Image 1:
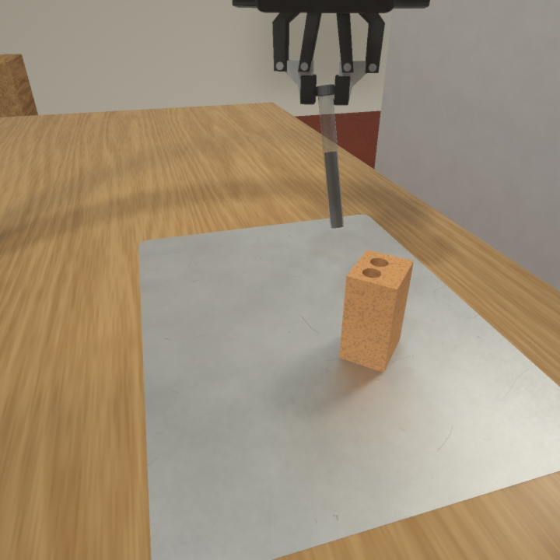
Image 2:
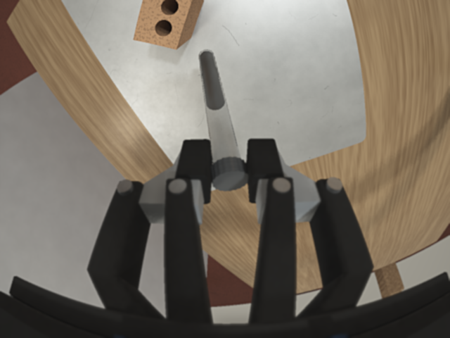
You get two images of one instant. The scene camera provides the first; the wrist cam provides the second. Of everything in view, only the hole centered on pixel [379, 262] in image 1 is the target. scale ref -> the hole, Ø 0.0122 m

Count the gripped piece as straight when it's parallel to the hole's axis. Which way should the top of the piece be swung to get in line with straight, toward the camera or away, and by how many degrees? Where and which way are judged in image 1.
Toward the camera, 13°

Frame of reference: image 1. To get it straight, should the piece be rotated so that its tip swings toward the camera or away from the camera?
Away from the camera

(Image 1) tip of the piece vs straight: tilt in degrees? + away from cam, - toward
-13°

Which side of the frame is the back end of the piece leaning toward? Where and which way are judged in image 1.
Left

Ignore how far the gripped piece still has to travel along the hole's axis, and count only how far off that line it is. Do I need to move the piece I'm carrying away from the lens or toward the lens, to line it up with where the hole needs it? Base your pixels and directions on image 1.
I need to move it toward the lens.

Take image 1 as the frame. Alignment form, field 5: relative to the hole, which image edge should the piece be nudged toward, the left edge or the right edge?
Right edge

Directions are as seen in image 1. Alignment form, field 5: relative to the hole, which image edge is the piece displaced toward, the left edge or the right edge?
Left edge
